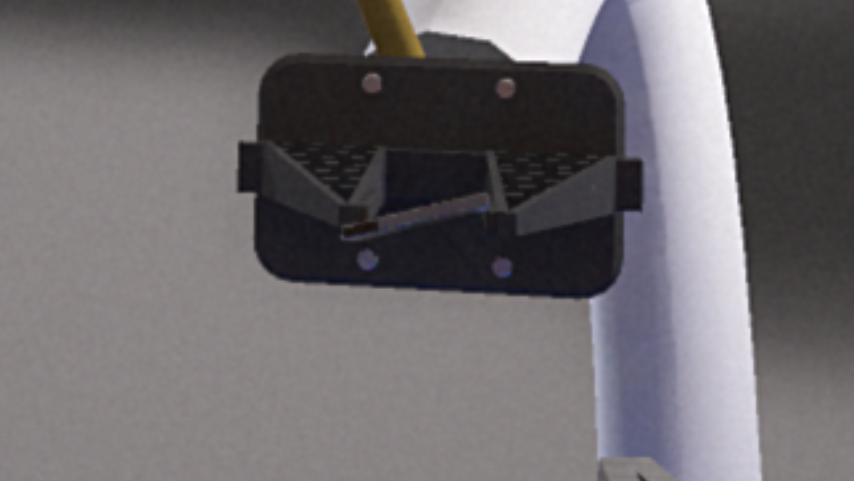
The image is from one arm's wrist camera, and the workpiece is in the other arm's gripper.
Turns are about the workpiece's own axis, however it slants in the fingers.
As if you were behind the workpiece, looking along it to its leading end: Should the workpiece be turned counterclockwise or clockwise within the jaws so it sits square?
Counterclockwise
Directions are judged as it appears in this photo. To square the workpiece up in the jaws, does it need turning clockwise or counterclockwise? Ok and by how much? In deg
Clockwise, 16.0°
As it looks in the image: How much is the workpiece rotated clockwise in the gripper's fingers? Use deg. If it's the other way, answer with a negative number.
-16.0
